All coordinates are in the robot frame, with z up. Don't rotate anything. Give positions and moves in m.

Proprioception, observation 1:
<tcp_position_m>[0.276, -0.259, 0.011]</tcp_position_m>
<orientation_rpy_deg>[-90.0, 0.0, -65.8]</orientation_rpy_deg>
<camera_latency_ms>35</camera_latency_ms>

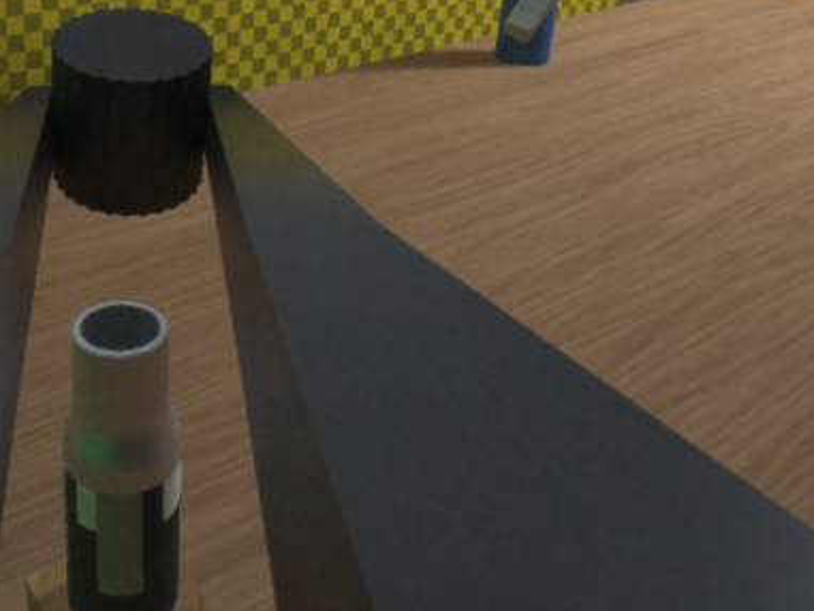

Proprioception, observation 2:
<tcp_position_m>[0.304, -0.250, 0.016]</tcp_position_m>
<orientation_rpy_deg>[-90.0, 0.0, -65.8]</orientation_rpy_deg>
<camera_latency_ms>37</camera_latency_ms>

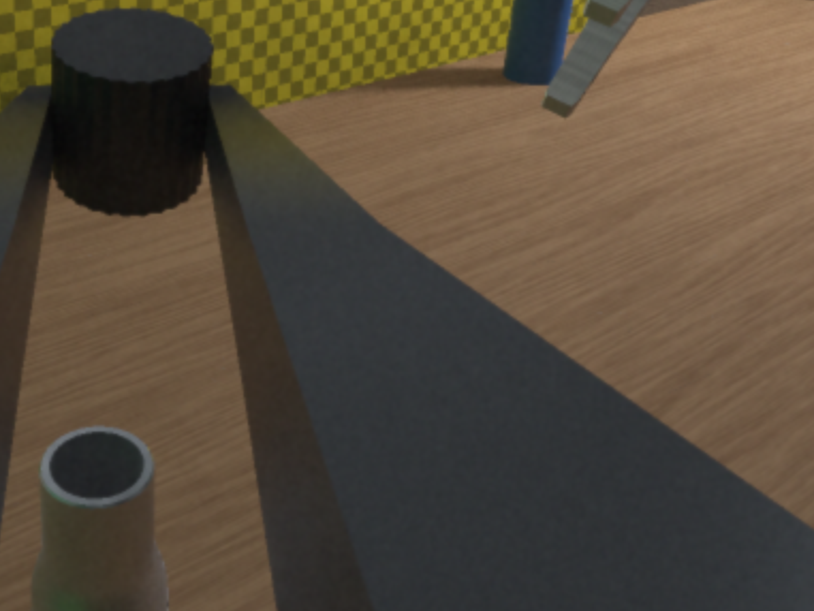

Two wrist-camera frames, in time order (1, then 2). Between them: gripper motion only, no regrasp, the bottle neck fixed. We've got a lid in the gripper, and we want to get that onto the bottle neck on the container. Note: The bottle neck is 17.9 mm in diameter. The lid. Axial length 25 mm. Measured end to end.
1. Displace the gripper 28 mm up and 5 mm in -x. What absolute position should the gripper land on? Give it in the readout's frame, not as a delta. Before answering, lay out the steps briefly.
Now at [0.304, -0.250, 0.016]
Move by [-0.005, 0.000, 0.028]
x: 0.304 - 0.005 = 0.299
y: -0.250 + 0.000 = -0.250
z: 0.016 + 0.028 = 0.044
Answer: [0.299, -0.250, 0.044]
